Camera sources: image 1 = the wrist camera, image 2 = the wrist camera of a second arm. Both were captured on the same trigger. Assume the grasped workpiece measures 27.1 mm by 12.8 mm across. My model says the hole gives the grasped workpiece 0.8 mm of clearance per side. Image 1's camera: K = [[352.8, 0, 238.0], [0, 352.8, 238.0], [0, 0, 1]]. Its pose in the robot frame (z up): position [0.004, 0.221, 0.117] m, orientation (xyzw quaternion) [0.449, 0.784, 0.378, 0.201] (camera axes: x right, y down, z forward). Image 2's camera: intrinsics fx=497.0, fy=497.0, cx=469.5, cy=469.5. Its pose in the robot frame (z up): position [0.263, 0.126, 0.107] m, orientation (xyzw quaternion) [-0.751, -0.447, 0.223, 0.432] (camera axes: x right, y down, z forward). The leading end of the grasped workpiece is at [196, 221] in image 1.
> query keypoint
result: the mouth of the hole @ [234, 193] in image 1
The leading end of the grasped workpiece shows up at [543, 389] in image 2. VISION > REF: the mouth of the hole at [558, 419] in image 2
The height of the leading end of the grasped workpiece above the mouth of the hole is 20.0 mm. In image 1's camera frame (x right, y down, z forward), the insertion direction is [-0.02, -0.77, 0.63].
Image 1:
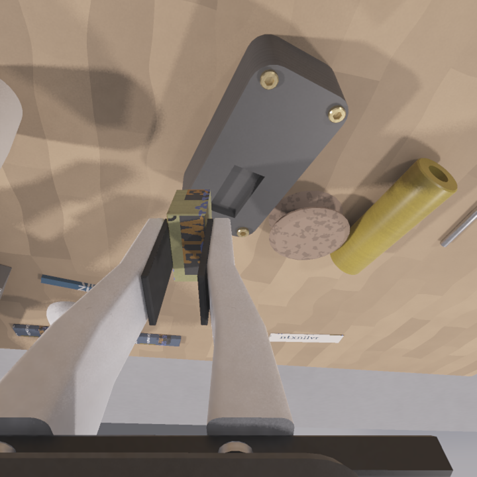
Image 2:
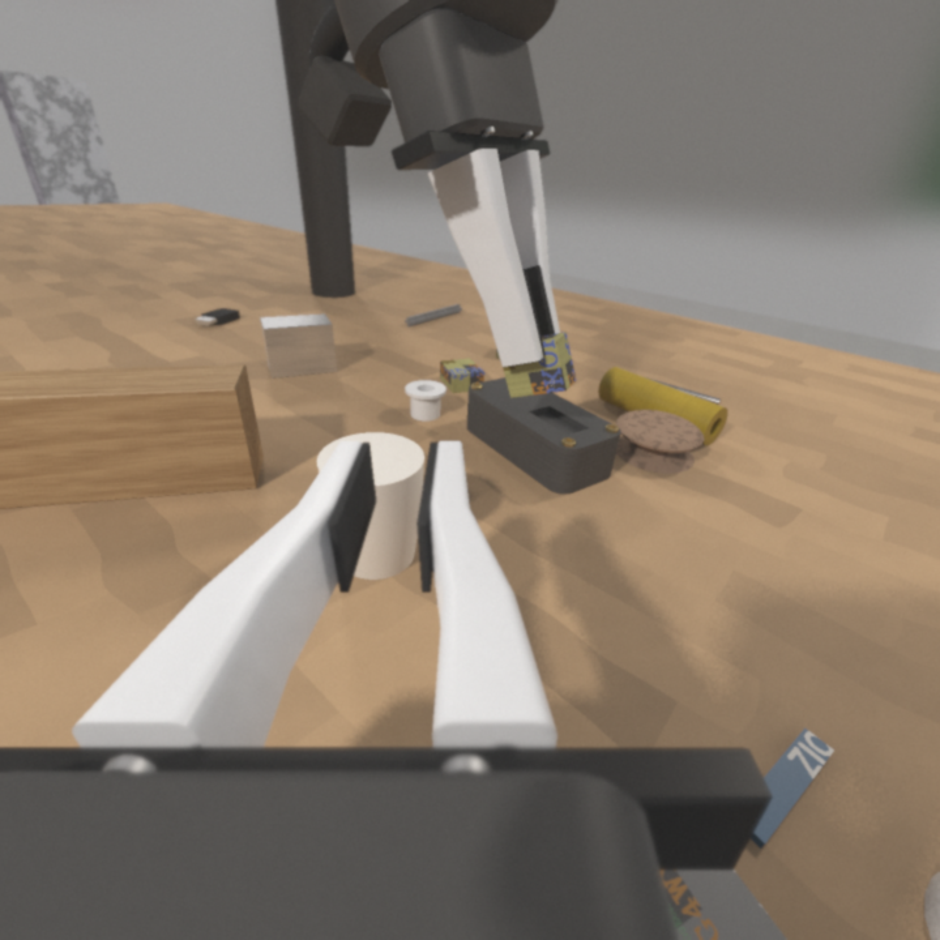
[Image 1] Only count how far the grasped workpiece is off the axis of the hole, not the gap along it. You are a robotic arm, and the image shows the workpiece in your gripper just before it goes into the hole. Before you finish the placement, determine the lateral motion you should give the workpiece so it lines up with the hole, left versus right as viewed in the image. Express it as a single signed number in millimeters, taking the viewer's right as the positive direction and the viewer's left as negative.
+16 mm

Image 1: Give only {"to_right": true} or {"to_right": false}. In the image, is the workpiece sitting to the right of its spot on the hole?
{"to_right": false}

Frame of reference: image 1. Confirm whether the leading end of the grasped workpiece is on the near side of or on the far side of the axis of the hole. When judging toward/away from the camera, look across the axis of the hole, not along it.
near side

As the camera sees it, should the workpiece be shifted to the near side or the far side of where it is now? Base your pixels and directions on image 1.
the far side

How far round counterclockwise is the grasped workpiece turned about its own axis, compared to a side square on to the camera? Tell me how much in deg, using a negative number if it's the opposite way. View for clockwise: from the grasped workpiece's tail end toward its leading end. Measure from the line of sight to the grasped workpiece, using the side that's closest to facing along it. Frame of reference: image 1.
+16

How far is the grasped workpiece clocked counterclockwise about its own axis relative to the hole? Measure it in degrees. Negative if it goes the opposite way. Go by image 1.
+27

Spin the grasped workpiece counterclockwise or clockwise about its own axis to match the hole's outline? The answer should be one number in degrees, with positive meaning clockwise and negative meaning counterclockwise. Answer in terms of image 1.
+27

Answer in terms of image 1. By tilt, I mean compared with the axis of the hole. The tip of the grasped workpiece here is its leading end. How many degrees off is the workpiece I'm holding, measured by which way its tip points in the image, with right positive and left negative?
3°

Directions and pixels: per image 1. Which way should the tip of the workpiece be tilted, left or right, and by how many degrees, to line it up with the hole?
Left, 3 degrees

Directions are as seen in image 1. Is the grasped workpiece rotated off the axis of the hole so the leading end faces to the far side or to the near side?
far side

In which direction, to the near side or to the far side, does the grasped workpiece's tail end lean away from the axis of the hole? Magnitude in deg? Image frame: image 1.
21° to the near side
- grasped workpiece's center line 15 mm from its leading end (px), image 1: [191, 239]
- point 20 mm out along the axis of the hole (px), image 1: [235, 227]
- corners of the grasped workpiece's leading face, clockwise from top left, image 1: [176, 189], [210, 189], [213, 250], [182, 250]
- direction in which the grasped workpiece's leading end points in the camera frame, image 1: [0.00, -0.49, 0.87]
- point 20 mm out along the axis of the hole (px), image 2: [564, 381]
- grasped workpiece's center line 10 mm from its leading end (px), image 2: [538, 368]
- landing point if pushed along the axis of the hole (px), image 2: [537, 429]
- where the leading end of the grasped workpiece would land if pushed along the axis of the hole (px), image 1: [198, 187]

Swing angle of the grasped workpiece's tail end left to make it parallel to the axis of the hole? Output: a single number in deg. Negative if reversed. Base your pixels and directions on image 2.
-21

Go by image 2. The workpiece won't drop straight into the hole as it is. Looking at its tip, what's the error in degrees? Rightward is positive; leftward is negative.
+21°
